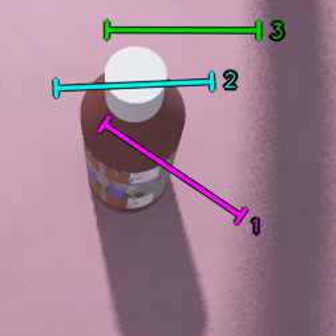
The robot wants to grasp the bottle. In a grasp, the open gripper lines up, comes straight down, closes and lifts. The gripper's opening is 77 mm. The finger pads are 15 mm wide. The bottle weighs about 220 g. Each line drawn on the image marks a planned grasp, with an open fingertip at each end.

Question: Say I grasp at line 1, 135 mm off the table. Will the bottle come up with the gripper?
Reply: No
